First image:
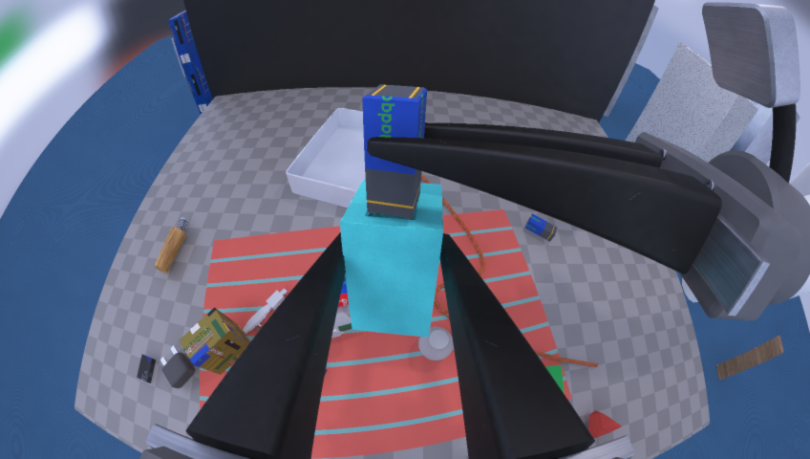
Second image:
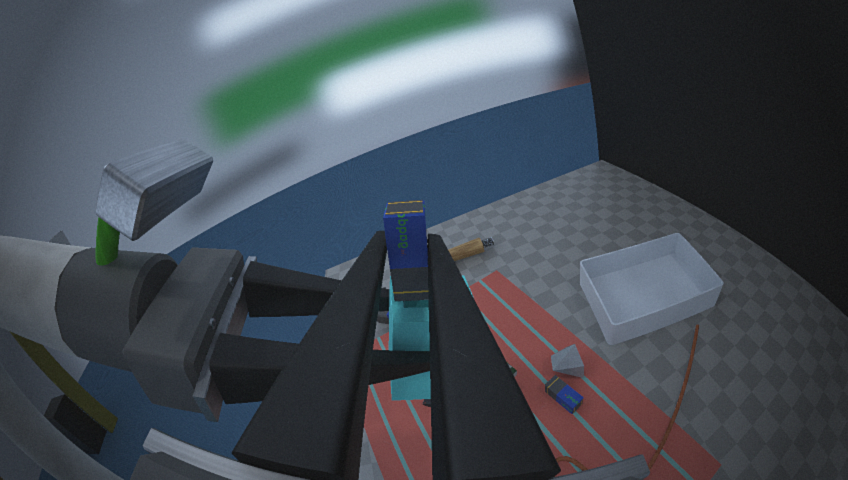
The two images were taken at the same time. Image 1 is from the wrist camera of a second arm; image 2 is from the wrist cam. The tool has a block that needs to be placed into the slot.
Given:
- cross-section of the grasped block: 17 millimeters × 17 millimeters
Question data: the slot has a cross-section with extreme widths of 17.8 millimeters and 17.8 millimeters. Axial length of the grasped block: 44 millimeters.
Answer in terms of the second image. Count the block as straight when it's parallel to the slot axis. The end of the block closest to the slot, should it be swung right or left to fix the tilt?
It should be swung left.
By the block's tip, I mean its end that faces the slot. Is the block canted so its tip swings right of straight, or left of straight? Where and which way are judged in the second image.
Right
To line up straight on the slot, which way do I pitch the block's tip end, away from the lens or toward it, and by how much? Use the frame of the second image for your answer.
Toward the lens, 2°
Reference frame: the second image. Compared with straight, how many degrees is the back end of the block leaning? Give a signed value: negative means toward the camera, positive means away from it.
-2°
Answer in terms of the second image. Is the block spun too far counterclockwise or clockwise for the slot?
Clockwise
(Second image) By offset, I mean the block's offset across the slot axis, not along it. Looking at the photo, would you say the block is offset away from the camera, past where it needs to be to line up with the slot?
No
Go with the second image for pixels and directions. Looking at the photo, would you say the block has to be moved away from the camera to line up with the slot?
Yes
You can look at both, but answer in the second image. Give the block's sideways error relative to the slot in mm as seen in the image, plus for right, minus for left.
-4.7 mm
